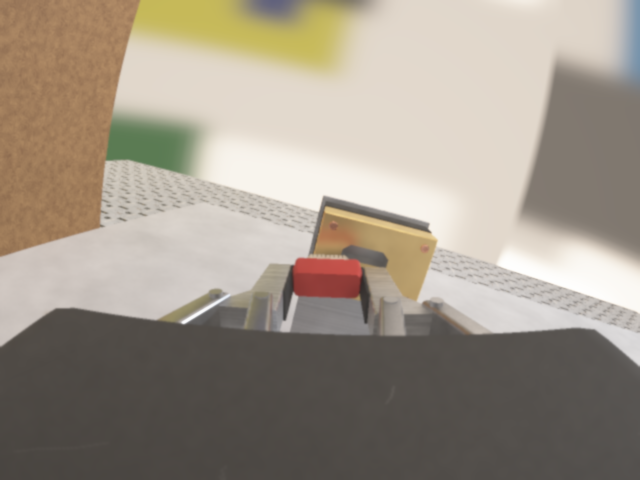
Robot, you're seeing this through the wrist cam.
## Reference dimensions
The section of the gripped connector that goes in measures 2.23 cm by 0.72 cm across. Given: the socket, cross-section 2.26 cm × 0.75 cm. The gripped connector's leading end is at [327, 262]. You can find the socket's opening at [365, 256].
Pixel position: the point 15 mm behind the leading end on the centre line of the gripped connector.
[327, 273]
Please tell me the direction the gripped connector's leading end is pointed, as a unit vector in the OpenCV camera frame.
[0.03, -0.26, 0.96]
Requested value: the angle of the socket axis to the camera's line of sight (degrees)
19
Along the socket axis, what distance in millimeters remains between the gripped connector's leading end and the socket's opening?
3.9 mm
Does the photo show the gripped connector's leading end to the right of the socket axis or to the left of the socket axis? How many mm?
17.7 mm left
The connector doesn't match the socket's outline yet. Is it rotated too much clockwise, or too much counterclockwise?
It's rotated too much counterclockwise.
